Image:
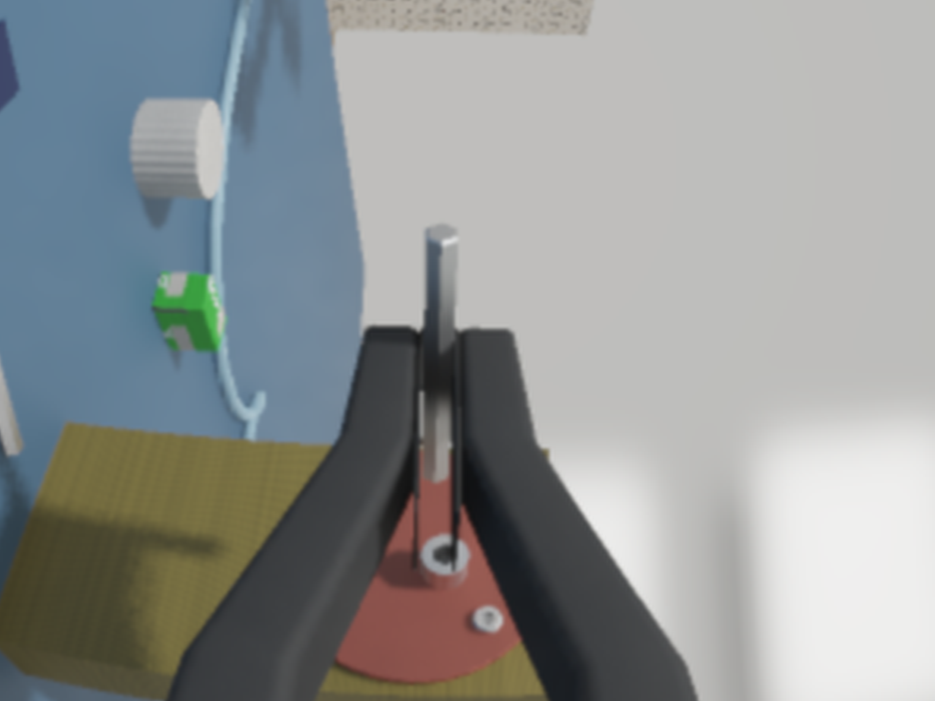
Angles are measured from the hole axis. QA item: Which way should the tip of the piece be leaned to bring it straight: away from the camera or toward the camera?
The tip should be leaned 3° away from the camera.
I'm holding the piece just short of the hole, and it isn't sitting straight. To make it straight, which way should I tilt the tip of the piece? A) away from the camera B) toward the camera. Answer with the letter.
A
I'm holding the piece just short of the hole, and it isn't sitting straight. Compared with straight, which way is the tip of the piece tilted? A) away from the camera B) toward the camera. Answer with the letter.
B
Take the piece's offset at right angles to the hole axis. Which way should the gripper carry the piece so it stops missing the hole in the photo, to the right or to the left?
It should carry it to the right.
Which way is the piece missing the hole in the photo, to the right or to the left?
It's missing it to the left.
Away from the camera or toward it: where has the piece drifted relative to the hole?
Away from it
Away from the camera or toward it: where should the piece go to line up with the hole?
Toward it
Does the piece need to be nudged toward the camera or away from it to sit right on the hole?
Toward it
